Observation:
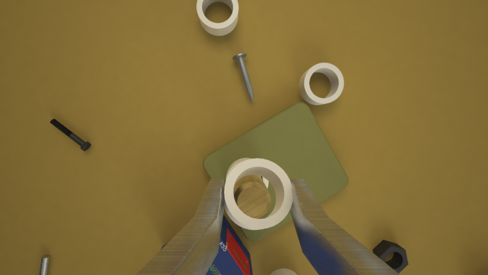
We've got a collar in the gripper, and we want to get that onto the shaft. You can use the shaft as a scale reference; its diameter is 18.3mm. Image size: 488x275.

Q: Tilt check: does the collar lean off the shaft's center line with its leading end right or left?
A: left
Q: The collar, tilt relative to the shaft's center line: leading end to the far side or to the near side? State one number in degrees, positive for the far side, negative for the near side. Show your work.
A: Leading end at (253, 197)
10 mm back along its center line: (257, 193)
If it were straight, that would be at (255, 204)
The difference has a component of 9.3 px to the near side
At about 2.44 px/mm, that's 9.3 / 2.44 = 3.8 mm
Its tail end leans asin(3.8 / 10) = 22° that way, so its leading end points to the far side
Final answer: 22
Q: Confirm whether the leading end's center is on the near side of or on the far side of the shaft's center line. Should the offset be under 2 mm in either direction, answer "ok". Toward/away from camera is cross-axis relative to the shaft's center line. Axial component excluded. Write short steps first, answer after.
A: Leading end at (253, 197), shaft at (252, 201)
Gap along the axis ≈ 7.5 mm
Pushed straight on, it lands at (252, 192)
Its miss has a component of 9.1 px to the near side
Scale that way ≈ 2.09 px/mm
Offset = 9.1 / 2.09 = 4.4 mm
Final answer: near side
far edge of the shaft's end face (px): (256, 216)
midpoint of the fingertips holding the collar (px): (256, 194)
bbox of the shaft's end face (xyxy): [237, 187, 267, 216]
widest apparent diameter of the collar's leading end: 63 px
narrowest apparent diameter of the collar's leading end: 60 px
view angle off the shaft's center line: 18 degrees
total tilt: 25 degrees
